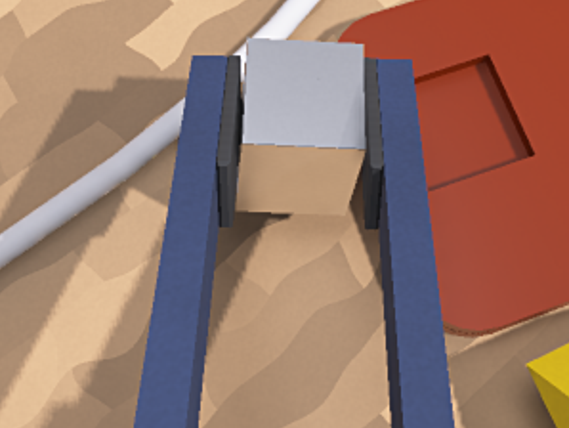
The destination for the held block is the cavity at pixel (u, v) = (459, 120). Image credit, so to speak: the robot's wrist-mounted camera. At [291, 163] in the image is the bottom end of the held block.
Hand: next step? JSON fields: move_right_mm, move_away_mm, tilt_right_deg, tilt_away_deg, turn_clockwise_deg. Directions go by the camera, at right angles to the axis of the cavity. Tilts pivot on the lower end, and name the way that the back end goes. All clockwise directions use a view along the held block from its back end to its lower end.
{"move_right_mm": 26.2, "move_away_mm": 18.0, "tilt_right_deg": -1, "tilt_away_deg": -8, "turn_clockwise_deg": -20}
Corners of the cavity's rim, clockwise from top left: [386, 87], [488, 54], [535, 155], [428, 191]
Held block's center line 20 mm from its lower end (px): [302, 107]
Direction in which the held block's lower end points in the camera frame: [-0.11, 0.56, 0.82]
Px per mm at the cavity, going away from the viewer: 5.2
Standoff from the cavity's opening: 5 mm
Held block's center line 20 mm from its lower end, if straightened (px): [293, 123]
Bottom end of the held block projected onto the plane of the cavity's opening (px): [290, 171]
